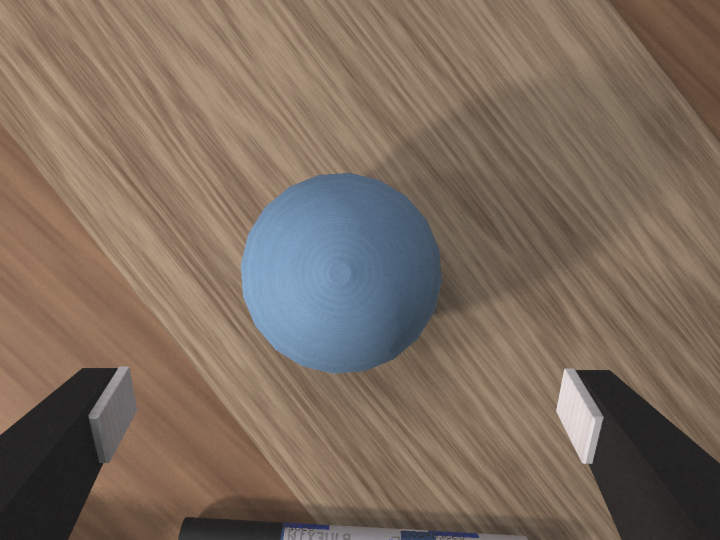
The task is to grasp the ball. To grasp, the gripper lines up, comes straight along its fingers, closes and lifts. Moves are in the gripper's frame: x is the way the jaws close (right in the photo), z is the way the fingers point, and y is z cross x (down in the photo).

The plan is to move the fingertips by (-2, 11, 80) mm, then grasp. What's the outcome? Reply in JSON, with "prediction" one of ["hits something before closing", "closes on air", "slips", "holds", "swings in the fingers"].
{"prediction": "holds"}
